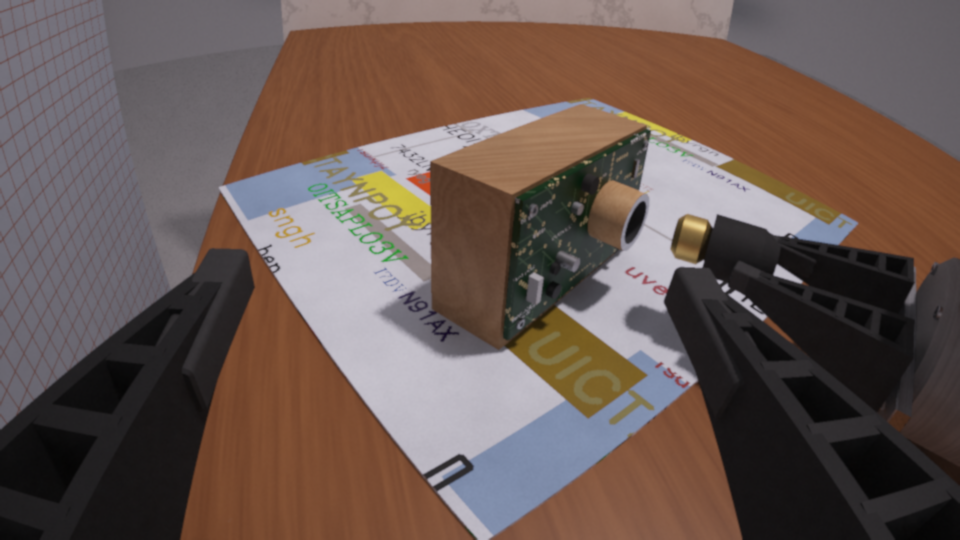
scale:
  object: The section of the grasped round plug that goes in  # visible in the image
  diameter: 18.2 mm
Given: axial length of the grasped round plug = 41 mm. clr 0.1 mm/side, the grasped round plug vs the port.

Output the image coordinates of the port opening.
(635, 222)
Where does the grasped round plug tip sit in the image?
(674, 234)
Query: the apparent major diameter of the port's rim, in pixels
46
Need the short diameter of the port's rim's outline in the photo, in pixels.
14
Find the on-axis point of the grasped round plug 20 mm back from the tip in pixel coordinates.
(723, 248)
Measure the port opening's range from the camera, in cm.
21.6 cm
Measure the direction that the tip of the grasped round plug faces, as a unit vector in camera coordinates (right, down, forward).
[-0.88, -0.29, 0.38]
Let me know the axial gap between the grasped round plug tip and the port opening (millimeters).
16.5
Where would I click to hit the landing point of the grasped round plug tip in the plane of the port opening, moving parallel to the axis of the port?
(637, 218)
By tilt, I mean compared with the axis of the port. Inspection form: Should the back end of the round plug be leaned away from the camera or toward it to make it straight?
The back end should be leaned 9° toward the camera.
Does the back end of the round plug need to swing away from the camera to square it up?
No
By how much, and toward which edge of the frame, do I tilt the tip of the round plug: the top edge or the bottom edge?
7° toward the top edge
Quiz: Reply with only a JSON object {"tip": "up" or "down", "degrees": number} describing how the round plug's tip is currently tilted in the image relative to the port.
{"tip": "down", "degrees": 7}
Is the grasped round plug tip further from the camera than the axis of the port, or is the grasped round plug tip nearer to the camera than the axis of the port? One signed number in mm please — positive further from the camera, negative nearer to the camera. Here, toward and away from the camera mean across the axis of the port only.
0.3
